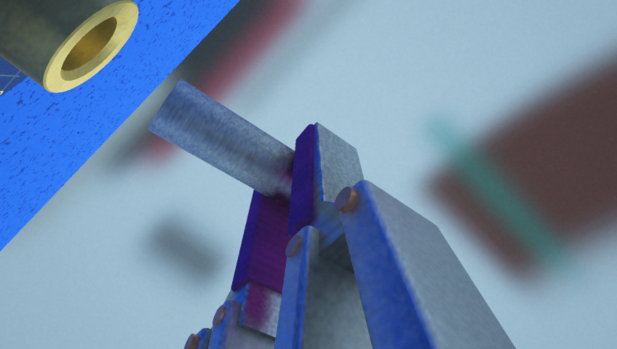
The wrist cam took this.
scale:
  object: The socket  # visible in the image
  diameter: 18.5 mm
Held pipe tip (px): [165, 104]
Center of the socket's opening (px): [95, 48]
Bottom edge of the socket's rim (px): [69, 75]
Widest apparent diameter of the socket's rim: 74 px
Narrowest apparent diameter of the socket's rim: 27 px
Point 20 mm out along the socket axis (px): [161, 103]
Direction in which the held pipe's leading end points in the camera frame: [-0.79, -0.50, -0.35]
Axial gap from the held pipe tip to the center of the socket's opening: 21 mm
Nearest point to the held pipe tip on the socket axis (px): [164, 105]
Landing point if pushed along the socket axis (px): [97, 48]
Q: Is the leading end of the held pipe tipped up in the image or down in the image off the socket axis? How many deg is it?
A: 9° down
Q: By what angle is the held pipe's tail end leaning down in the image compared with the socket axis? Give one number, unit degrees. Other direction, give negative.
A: -9
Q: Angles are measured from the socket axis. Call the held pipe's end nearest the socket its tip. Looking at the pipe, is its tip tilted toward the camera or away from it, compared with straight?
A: toward
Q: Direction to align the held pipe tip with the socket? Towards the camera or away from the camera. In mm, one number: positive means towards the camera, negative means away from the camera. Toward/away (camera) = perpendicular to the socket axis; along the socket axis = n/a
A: 0
